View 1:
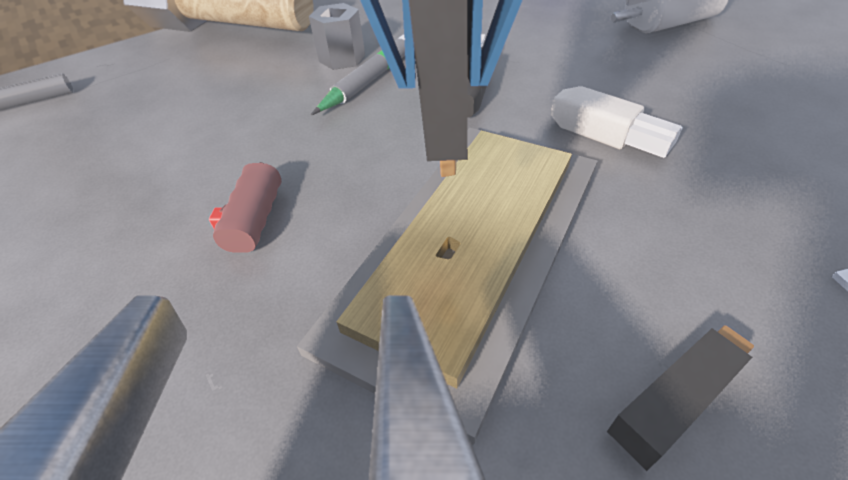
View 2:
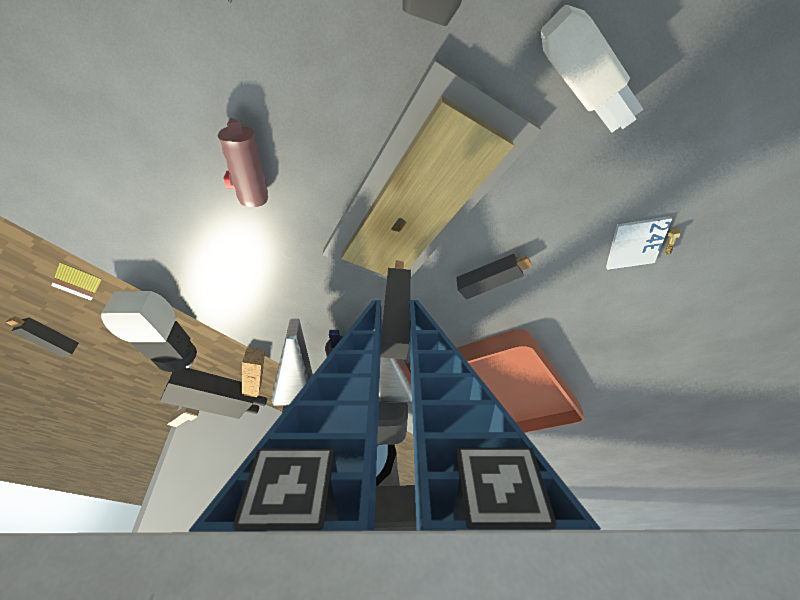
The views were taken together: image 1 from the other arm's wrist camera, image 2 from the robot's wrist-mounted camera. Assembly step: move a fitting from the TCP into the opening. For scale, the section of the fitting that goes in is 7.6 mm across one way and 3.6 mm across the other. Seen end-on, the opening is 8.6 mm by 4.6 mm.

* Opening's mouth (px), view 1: (448, 248)
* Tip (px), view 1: (448, 167)
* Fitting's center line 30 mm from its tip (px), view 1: (441, 44)
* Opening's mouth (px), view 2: (399, 225)
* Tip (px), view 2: (399, 266)
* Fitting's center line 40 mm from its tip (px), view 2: (393, 348)
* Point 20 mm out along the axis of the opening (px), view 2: (398, 255)
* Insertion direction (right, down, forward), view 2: [0.01, -0.78, 0.63]
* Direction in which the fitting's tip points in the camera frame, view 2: [0.05, -0.78, 0.63]
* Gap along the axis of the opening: 28 mm
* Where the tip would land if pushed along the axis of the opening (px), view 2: (399, 222)
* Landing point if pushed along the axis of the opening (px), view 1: (449, 244)
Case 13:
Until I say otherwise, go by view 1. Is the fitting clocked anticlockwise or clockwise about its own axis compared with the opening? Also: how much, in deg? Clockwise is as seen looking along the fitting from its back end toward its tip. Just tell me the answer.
Anticlockwise, 25°
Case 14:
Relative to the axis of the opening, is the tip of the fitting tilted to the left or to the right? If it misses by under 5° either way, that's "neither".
neither
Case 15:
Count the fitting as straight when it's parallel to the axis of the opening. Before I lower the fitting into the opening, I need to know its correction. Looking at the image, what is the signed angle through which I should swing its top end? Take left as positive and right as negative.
-2°
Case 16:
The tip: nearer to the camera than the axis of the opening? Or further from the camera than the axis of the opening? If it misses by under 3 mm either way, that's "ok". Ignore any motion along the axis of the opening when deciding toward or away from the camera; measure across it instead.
ok
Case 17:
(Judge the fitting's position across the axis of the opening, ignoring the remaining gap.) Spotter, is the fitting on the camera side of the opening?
No
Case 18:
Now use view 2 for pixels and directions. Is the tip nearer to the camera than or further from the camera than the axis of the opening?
Nearer
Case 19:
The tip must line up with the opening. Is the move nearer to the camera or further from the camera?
Further
